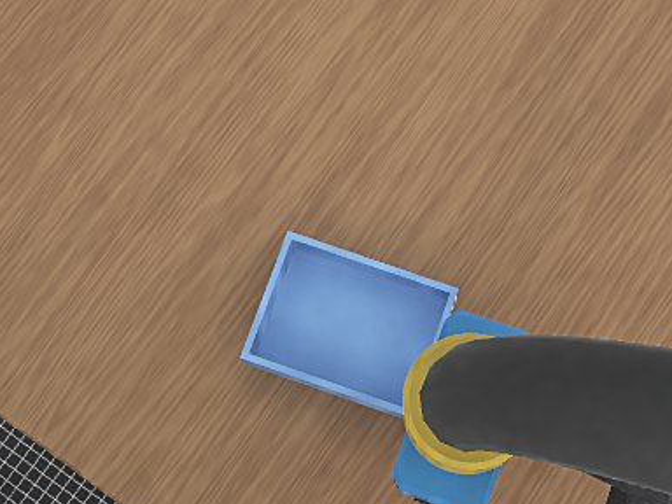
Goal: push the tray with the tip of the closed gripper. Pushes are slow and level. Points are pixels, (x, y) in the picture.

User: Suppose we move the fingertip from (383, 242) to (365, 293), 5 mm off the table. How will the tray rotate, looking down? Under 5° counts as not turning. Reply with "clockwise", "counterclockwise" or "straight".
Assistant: straight

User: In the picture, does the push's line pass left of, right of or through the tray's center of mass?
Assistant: Through it

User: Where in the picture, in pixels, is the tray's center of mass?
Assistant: (351, 328)
